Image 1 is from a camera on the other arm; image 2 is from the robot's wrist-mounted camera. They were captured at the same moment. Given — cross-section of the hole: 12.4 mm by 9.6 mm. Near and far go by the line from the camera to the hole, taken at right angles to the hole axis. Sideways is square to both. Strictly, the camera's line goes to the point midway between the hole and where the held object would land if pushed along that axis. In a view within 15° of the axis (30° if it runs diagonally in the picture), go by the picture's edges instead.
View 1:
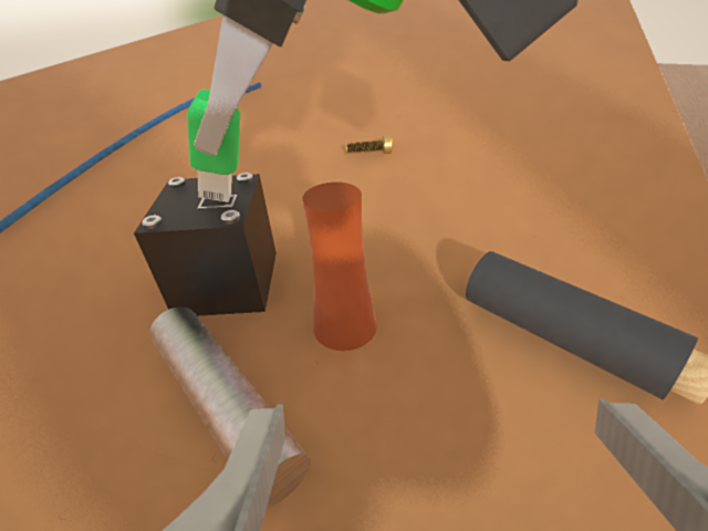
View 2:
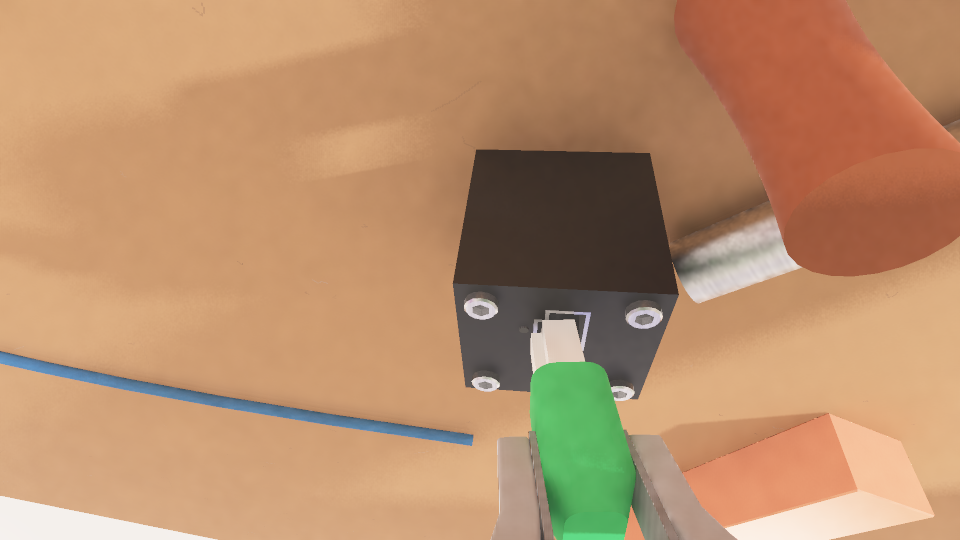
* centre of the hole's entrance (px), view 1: (217, 201)
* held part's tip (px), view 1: (215, 195)
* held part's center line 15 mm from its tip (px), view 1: (214, 163)
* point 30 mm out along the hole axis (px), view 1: (196, 129)
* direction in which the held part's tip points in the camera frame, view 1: [-0.21, 0.70, 0.68]
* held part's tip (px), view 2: (556, 340)
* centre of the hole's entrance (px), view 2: (565, 331)
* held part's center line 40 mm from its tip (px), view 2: (592, 522)
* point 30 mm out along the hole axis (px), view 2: (567, 474)
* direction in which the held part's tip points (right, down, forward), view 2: [0.01, -0.54, 0.84]
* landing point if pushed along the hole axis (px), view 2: (556, 333)
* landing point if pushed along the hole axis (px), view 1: (216, 199)
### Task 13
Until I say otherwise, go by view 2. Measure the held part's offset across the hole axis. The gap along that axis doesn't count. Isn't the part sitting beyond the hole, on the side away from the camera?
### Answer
Yes
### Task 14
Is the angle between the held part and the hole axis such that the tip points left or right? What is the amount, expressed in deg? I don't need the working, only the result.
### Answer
left, 7.3 deg
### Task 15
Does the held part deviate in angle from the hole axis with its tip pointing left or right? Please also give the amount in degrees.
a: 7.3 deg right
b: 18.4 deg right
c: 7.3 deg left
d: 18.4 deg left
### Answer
c
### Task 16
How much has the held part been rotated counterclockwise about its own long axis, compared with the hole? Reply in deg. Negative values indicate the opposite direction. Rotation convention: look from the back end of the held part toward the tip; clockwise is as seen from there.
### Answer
0.0
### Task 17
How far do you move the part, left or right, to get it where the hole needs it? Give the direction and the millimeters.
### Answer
1.8 mm right
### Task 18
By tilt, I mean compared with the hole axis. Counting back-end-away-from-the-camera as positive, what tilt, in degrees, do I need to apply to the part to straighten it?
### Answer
15.0 degrees
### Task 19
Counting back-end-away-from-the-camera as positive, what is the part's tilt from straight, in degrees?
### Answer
-15.0 degrees
